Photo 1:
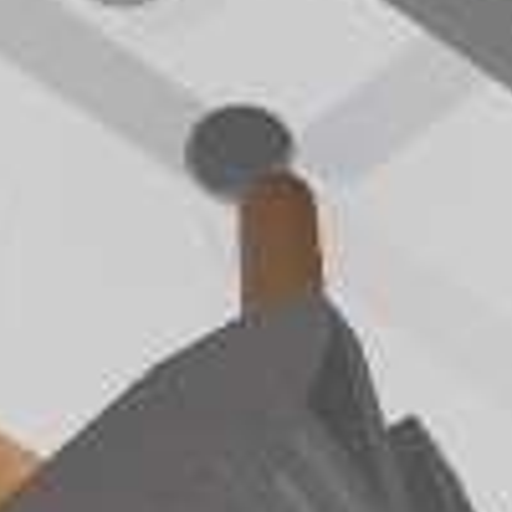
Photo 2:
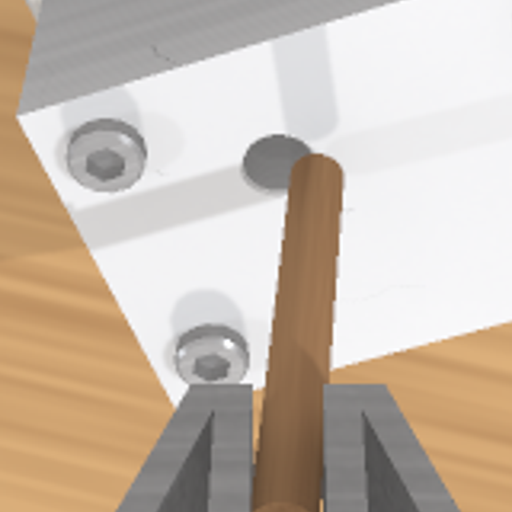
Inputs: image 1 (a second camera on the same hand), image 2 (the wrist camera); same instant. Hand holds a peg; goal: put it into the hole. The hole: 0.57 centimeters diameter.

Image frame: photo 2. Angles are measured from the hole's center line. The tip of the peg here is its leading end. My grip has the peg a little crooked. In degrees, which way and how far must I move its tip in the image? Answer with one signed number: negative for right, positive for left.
4°
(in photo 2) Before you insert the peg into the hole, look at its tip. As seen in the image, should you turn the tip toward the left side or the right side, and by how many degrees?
The left side, 4 degrees
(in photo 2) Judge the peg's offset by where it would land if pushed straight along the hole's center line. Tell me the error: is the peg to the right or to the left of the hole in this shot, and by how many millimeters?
To the right, 3.1 millimeters
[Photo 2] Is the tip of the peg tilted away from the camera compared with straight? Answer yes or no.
yes
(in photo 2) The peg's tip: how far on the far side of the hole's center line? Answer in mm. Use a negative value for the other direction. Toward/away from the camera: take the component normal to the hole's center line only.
-0.3
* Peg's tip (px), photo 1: [277, 208]
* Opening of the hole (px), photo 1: [242, 154]
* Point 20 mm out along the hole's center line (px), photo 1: [233, 332]
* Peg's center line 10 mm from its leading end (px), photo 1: [281, 276]
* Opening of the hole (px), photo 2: [278, 165]
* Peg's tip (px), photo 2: [317, 176]
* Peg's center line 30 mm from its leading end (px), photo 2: [290, 450]
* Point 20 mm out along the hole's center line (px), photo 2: [277, 349]
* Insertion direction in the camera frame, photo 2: [0.00, -0.46, 0.89]
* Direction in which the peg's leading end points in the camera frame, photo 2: [0.07, -0.39, 0.92]
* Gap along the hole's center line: 1.7 mm
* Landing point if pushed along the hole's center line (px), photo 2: [316, 162]
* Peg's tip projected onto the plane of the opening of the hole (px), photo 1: [277, 194]
